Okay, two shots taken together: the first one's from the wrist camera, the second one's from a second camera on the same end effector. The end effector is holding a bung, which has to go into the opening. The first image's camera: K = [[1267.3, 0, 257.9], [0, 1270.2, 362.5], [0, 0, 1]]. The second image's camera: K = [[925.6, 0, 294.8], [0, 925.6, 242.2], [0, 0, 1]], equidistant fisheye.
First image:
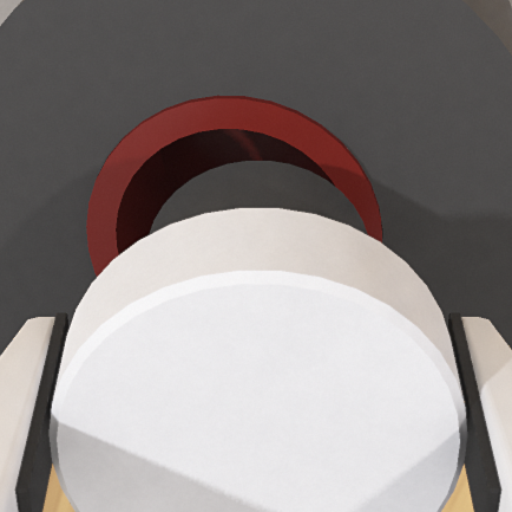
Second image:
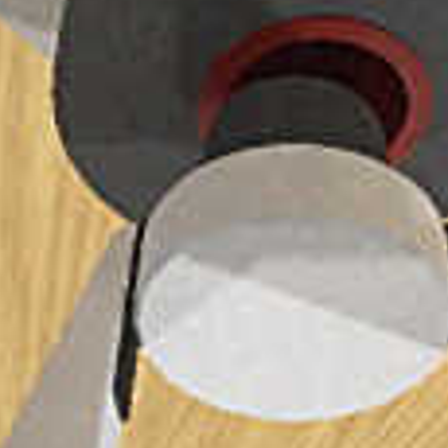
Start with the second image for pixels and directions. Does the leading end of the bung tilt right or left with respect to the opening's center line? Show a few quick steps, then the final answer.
Leading end at (295, 148)
30 mm back along its center line: (295, 274)
If it were straight, that would be at (311, 284)
The difference has a component of 14.6 px left
At about 6.46 px/mm, that's 14.6 / 6.46 = 2.3 mm
Its back end leans asin(2.3 / 30) = 4° that way, so its leading end points right
Final answer: Right
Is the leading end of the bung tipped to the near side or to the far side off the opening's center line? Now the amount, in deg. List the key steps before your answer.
If it were straight, the bung would be seen about 45° from end-on
It's seen about 40° from end-on
Its back end leans 45 - 40 = 5° to the near side, so its leading end points to the far side
Final answer: 5° to the far side
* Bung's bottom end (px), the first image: (258, 262)
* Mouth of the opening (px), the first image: (233, 242)
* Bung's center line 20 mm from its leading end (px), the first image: (258, 344)
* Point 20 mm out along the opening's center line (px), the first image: (217, 307)
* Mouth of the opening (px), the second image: (315, 114)
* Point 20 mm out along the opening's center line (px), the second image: (327, 194)
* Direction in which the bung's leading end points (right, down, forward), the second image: [0.00, -0.72, 0.70]
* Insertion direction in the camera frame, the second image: [-0.09, -0.77, 0.63]
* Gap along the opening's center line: 7.9 mm
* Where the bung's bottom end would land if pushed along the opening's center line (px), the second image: (291, 118)
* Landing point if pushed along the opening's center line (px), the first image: (262, 238)
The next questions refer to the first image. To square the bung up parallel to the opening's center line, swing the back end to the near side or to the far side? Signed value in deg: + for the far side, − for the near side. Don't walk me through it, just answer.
-4
